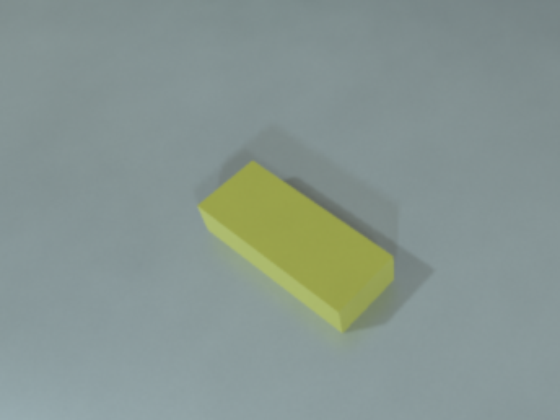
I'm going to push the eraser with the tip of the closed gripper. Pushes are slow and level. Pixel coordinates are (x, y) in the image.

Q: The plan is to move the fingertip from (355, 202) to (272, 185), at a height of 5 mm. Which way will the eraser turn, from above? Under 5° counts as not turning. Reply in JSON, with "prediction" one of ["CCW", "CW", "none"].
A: {"prediction": "CCW"}
